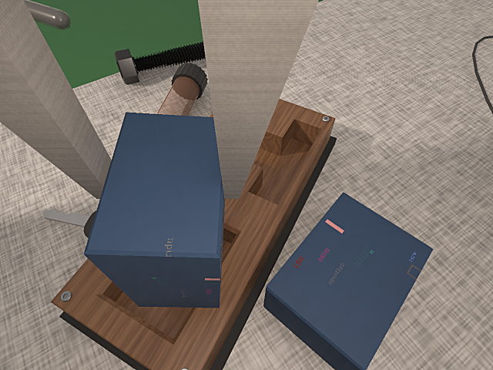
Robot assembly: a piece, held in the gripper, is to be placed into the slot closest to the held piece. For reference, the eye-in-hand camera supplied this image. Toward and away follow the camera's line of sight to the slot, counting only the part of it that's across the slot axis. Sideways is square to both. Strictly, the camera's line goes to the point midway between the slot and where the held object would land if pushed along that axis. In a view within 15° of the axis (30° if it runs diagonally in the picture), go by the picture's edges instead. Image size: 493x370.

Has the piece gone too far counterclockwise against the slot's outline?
Yes
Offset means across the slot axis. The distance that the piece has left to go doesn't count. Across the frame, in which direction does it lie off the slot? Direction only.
right
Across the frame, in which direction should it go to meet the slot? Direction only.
left
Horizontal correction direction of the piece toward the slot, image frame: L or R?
L
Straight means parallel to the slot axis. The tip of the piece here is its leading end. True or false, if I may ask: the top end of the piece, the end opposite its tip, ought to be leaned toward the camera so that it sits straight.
False
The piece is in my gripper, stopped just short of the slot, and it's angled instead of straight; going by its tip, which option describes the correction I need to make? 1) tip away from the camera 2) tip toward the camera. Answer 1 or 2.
2
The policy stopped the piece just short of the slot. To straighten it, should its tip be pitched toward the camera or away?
Its tip should be pitched toward the camera.
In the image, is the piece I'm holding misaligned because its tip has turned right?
No
